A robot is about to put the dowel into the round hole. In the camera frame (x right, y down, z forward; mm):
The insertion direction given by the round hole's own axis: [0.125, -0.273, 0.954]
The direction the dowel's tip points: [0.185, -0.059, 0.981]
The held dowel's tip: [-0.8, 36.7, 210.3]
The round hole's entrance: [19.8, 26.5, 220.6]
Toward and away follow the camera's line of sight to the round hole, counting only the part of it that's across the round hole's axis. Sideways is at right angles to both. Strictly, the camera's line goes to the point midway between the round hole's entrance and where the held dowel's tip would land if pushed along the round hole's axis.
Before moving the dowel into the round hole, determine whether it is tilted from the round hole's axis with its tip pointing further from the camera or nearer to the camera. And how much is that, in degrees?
further, 12°

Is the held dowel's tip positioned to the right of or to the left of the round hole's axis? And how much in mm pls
left, 17 mm

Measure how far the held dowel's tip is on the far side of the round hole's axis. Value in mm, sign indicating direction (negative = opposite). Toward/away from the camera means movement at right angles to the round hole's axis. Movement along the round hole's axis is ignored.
10
